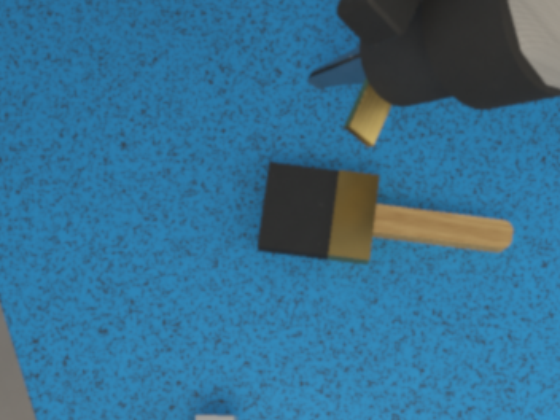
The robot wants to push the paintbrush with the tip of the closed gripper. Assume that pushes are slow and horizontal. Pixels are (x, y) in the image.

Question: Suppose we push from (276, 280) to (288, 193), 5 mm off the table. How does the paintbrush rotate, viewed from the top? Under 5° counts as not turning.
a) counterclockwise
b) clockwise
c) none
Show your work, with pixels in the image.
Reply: In the image, it goes mostly up.
The center of mass is at (360, 218).
The push's line passes left of the center of mass.
Pushing up, left of the center of mass, turns it clockwise.
Answer: b
